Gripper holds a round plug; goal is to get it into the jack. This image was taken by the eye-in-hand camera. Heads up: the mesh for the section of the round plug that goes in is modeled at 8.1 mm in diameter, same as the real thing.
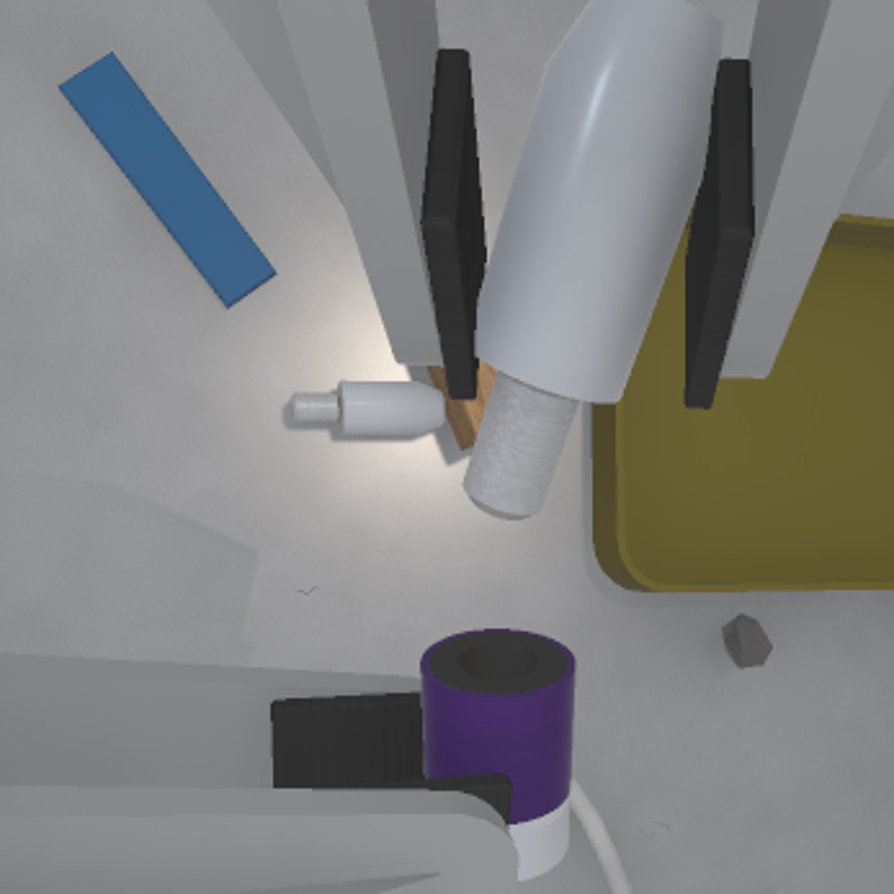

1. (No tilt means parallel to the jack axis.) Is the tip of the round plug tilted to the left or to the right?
The tip is tilted to the left.

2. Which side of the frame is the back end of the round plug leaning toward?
Right

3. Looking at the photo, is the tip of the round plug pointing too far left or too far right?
It's pointing too far left.

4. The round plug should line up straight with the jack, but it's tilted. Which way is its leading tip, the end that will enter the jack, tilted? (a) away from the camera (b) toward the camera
a

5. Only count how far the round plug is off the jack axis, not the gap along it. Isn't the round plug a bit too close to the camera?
No
